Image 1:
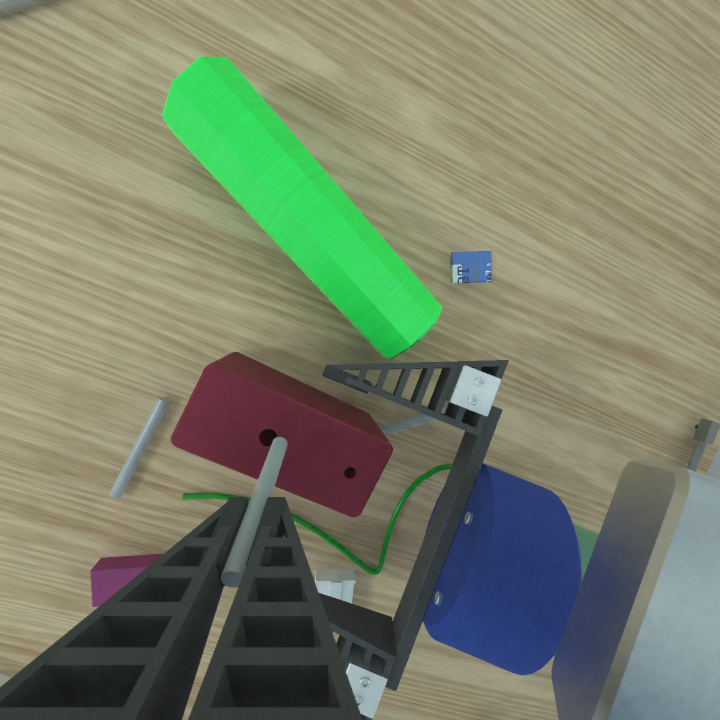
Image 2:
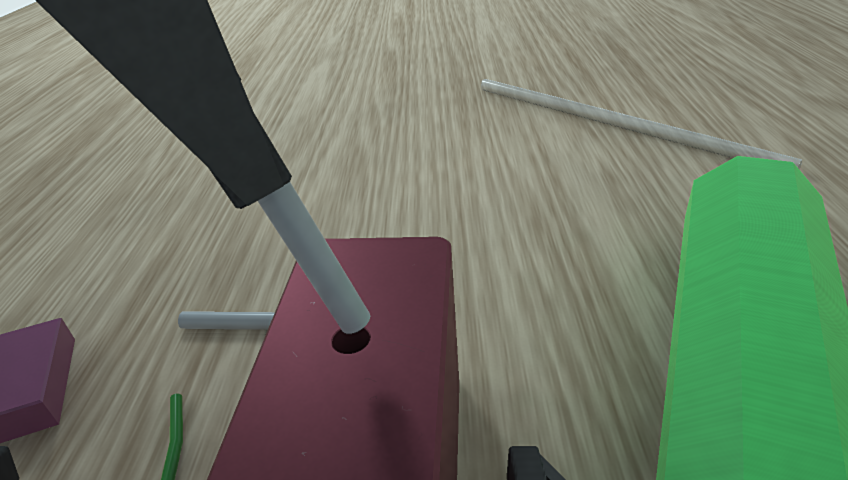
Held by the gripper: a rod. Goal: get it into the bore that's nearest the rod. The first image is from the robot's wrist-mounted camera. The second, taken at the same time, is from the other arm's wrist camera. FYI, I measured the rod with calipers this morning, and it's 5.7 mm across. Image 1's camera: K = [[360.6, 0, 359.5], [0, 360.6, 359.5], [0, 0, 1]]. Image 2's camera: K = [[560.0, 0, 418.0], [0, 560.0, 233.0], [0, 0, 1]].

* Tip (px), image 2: (355, 321)
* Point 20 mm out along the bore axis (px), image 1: (263, 456)

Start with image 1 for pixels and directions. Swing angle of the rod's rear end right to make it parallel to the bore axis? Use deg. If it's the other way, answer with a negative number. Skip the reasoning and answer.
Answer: 5

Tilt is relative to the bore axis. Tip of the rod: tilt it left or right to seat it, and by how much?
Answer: Left by 5°
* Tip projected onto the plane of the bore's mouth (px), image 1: (281, 435)
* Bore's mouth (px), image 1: (268, 438)

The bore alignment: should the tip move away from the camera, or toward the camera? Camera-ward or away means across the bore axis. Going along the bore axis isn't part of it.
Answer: Away

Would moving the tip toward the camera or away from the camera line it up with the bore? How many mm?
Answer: Away, 2 mm
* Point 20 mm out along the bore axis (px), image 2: (333, 257)

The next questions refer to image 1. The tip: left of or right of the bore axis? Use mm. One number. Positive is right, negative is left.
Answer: 5

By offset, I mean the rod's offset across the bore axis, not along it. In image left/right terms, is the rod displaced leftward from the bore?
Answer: No

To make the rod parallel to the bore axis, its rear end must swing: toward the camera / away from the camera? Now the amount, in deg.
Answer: Toward, 17°

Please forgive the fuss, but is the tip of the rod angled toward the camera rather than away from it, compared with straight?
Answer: Yes
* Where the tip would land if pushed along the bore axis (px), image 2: (362, 355)
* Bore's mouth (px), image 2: (350, 338)
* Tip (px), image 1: (280, 443)
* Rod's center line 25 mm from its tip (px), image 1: (263, 489)
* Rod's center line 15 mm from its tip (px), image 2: (315, 257)
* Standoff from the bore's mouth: 9 mm

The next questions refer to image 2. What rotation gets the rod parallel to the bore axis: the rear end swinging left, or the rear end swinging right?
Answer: Right

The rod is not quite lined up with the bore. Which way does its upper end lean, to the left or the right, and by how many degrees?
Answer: To the left, 17°
